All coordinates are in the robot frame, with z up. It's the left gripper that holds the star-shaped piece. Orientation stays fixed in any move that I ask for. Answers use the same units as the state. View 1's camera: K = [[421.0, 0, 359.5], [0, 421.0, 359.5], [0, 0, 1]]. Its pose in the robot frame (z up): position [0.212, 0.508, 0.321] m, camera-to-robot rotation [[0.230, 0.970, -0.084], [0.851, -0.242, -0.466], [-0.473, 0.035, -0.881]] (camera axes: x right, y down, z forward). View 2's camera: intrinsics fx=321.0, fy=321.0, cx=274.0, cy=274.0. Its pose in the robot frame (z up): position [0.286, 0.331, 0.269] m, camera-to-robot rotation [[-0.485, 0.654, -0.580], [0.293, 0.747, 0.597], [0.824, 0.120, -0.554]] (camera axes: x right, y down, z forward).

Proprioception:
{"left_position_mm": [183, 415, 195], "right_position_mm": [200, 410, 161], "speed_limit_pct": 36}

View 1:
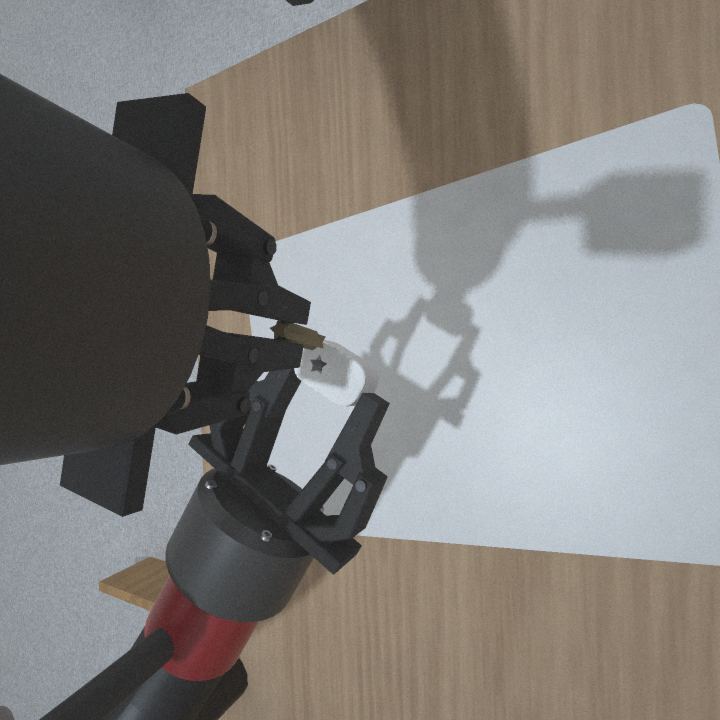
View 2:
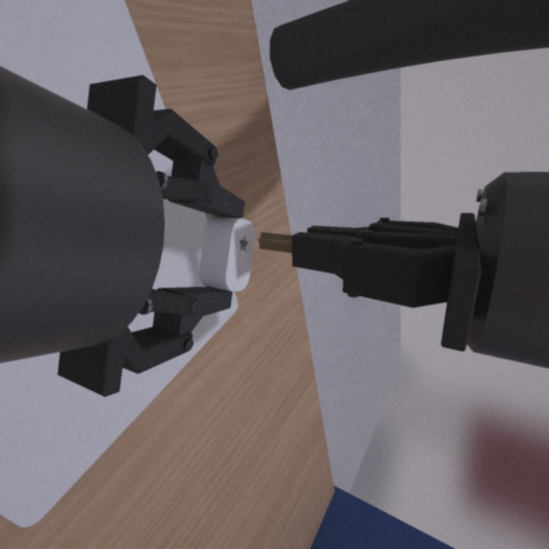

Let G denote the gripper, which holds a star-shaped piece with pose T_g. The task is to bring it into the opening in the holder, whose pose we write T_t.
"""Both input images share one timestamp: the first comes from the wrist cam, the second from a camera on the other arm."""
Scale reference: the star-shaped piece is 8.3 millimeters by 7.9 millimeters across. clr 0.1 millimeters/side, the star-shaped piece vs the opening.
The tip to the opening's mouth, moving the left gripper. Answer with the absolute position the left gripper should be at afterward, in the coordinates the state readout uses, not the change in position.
[192, 411, 192]
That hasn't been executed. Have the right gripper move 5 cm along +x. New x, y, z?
[250, 410, 161]
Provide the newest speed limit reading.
36%
